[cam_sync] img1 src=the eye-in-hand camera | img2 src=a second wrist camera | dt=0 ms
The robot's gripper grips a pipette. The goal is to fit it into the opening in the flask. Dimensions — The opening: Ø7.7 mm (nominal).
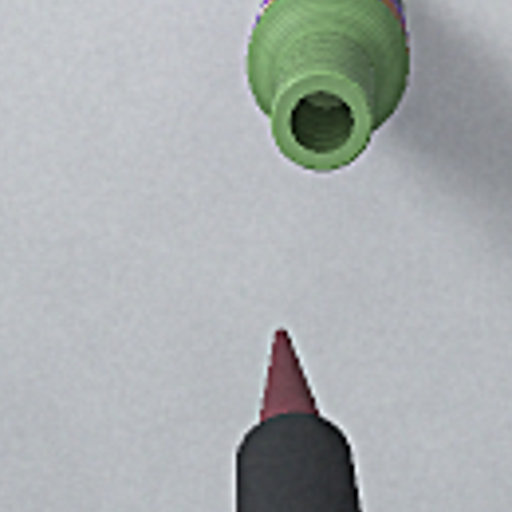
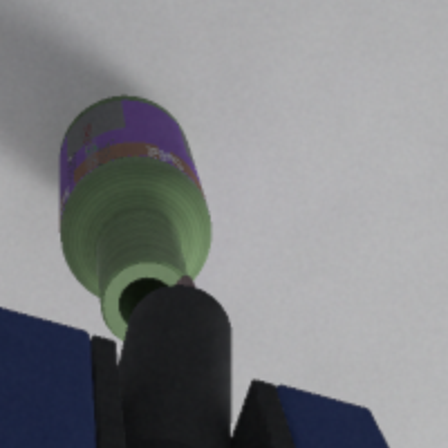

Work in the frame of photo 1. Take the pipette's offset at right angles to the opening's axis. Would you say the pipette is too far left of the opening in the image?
Yes
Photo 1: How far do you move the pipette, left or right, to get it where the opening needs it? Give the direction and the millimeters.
2 mm right
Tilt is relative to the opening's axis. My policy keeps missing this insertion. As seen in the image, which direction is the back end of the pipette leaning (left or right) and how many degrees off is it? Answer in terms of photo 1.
Right, 6 degrees
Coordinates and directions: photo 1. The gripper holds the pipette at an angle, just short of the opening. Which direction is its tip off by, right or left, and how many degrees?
Left, 6 degrees
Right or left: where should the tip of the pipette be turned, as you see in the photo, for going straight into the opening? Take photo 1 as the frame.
right
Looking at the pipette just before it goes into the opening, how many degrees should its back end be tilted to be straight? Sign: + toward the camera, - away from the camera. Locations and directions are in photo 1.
+5°
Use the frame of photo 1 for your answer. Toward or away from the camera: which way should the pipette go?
Toward the camera
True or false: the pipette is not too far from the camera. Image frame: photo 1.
False
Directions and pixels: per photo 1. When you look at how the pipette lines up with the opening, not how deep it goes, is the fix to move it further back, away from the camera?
No
